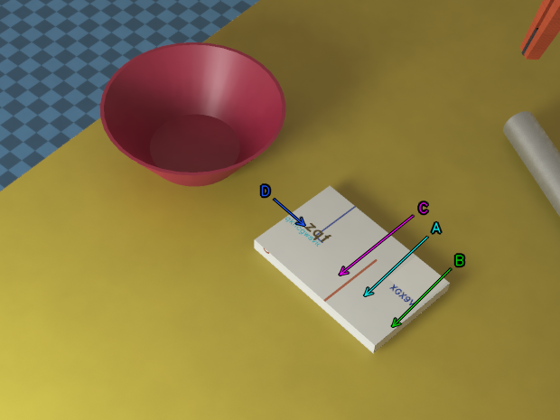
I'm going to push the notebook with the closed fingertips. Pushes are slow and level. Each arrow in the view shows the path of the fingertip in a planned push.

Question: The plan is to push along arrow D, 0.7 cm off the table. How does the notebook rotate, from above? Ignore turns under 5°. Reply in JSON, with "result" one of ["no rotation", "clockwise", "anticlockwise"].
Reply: {"result": "no rotation"}
